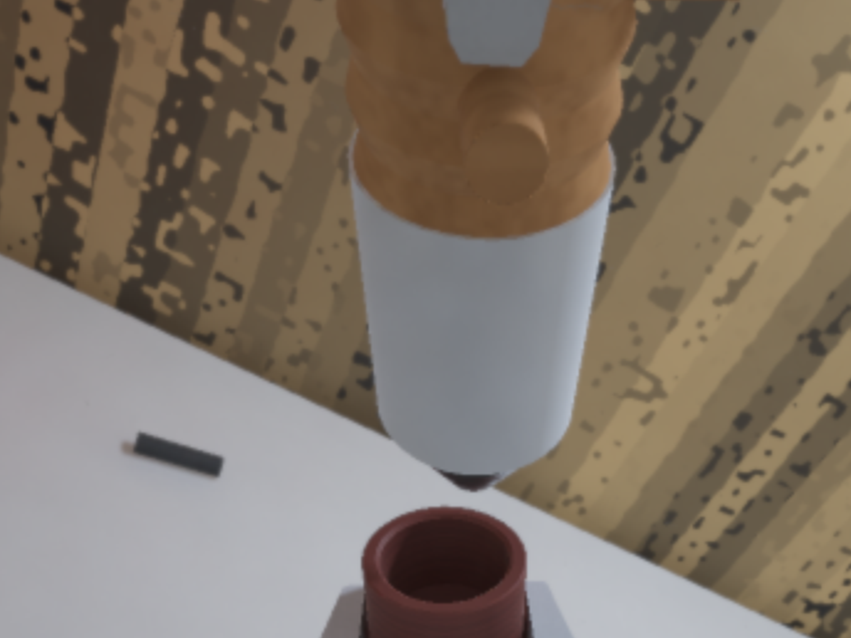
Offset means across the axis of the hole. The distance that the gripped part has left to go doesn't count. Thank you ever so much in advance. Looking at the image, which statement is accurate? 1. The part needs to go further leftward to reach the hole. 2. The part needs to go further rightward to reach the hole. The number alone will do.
1

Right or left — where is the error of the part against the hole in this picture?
Right

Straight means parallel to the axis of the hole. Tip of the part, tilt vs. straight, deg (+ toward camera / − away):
-16°

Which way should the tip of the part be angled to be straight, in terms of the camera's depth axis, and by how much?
Toward the camera, 16°

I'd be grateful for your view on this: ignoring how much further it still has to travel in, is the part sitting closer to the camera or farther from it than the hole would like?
farther

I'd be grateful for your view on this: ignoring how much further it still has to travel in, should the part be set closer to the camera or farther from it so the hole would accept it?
closer

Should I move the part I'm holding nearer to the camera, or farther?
I should move it nearer.
